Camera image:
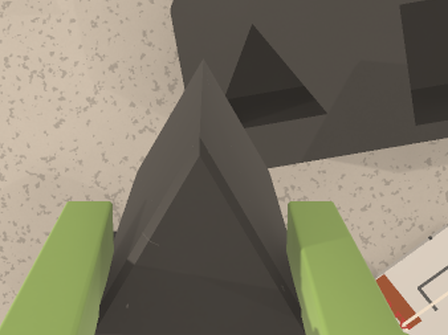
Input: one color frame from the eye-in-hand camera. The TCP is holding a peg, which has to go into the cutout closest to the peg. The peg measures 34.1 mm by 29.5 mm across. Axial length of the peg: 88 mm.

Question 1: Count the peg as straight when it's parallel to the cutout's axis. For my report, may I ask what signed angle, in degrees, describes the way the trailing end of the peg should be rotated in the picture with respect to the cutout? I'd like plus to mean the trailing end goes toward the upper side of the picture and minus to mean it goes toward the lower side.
-2.1°
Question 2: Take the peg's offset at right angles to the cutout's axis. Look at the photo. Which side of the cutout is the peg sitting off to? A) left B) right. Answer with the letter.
A
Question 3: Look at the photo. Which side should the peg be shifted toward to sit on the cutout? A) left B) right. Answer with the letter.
B
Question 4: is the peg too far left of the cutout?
yes
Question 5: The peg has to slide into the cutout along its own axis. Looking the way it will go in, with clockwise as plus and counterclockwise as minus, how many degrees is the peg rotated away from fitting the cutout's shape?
+10.1°
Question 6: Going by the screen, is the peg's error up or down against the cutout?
The error is down on the screen.
